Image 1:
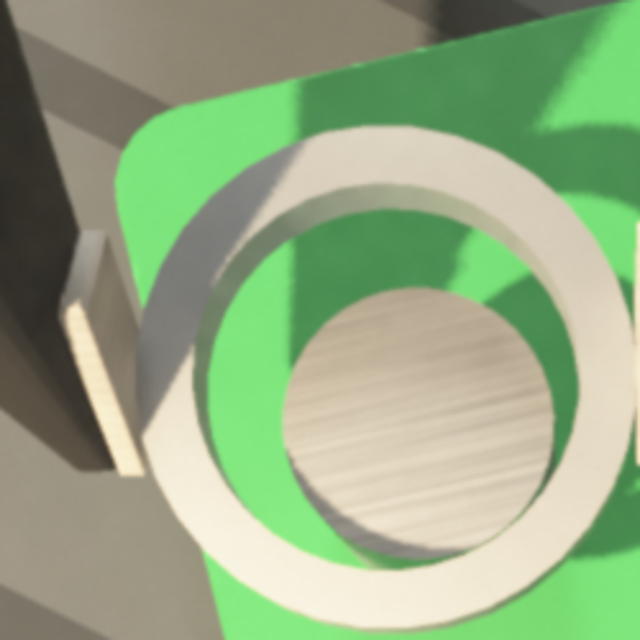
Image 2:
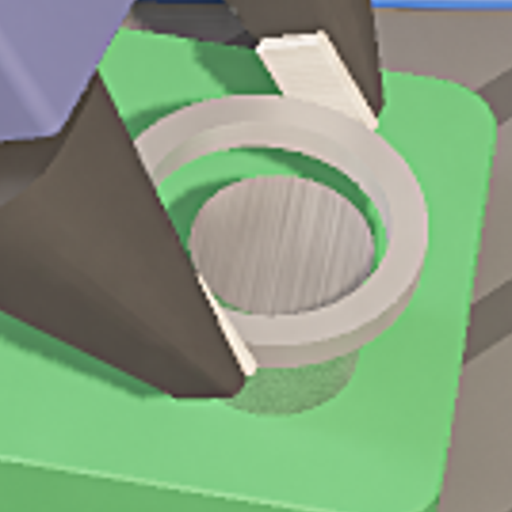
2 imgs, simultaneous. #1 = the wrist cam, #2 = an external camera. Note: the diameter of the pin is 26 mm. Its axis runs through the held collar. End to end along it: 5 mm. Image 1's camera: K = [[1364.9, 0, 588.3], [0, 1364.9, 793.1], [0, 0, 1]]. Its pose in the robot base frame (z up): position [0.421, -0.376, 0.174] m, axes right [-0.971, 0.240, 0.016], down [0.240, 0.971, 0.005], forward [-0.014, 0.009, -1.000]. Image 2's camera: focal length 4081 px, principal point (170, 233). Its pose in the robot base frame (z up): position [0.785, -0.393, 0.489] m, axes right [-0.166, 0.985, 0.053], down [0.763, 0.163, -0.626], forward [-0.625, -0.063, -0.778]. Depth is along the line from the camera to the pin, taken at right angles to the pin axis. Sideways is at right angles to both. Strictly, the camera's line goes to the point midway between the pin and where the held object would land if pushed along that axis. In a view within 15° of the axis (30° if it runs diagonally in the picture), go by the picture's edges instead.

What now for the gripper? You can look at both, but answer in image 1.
It's lined up and straight, so slide it straight on.

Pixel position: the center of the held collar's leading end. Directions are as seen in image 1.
(394, 394)

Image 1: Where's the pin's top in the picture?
(418, 423)

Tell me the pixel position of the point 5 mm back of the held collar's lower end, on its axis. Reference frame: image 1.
(387, 378)

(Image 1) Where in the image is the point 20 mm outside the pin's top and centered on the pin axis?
(391, 358)

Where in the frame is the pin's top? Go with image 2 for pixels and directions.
(281, 246)

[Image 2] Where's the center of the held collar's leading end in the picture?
(263, 241)

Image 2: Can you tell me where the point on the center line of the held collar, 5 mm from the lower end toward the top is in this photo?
(265, 218)

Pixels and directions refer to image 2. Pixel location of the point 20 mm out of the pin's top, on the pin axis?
(292, 155)

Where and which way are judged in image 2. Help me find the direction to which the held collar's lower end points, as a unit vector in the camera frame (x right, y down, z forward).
[-0.05, 0.63, 0.78]

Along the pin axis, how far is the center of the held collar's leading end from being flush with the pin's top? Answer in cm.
0.22 cm

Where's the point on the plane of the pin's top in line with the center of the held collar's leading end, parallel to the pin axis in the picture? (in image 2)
(262, 250)

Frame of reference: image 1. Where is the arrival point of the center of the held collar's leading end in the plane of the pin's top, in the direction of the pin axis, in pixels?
(397, 401)

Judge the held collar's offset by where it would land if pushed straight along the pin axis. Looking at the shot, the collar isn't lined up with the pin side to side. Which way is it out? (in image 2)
Left
